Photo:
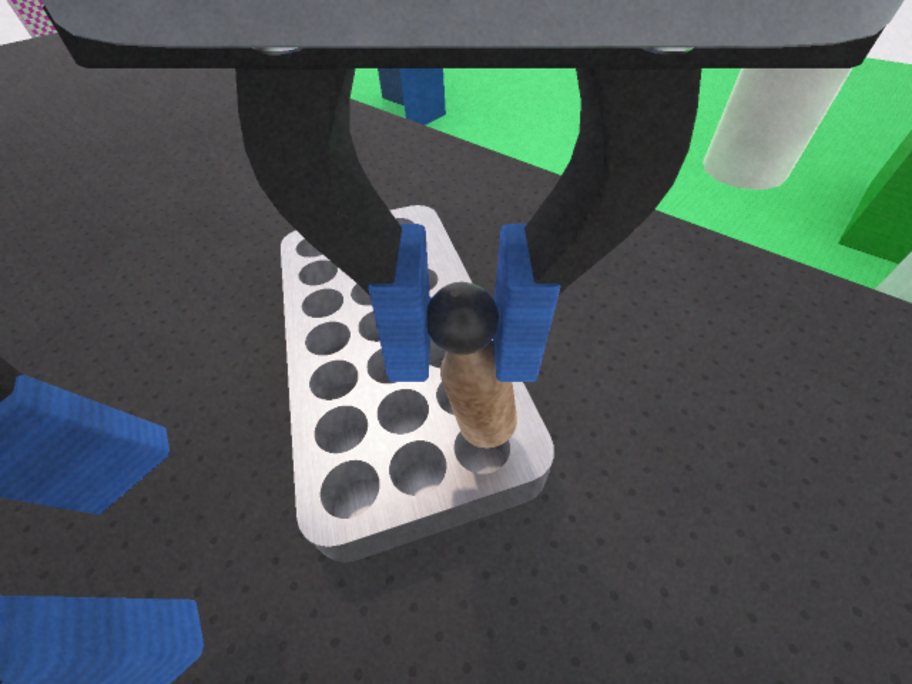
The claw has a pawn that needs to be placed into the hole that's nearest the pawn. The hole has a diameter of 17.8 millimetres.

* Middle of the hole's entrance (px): (482, 446)
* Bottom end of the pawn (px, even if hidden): (488, 421)
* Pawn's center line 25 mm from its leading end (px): (476, 374)
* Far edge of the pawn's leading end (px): (488, 397)
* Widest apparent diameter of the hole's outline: 56 px
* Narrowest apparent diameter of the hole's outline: 52 px
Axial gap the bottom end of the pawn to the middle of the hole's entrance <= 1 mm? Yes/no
No
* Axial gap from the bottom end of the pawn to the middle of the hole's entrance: 11.3 mm
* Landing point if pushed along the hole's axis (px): (487, 438)
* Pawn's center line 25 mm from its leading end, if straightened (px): (489, 372)
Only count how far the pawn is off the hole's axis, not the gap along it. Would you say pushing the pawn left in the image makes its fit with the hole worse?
No
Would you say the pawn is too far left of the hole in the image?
No
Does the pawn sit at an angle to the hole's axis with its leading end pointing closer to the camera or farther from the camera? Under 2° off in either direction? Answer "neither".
neither
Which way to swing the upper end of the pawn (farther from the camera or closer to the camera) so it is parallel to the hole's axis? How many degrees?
1.4° farther
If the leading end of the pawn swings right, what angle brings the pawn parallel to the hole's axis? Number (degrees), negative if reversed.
-7.9
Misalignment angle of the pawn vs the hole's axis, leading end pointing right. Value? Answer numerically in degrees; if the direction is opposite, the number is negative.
7.9
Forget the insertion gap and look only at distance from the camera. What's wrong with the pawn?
Too far from the camera.
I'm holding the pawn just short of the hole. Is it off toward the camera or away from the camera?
It's off away from the camera.
